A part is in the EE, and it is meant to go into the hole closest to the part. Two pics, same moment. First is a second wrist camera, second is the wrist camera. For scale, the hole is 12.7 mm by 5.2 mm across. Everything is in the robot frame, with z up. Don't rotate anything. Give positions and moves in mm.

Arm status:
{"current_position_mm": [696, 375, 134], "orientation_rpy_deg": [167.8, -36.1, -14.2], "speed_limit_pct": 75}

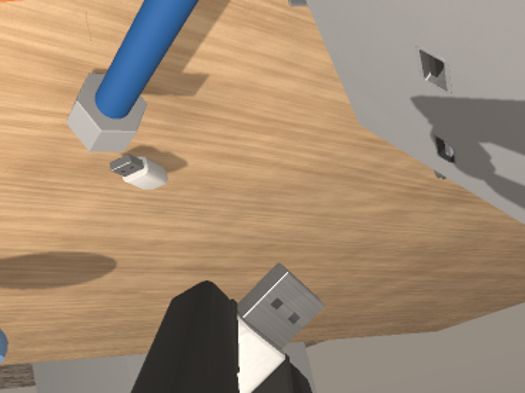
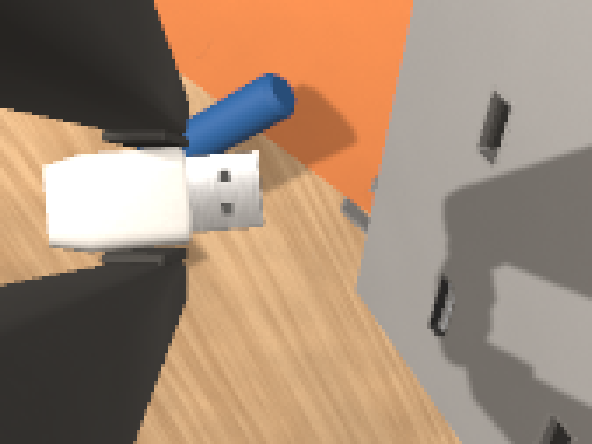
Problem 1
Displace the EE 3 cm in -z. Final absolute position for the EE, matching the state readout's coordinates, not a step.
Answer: [696, 375, 104]
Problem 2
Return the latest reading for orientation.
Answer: [167.8, -36.1, -14.2]
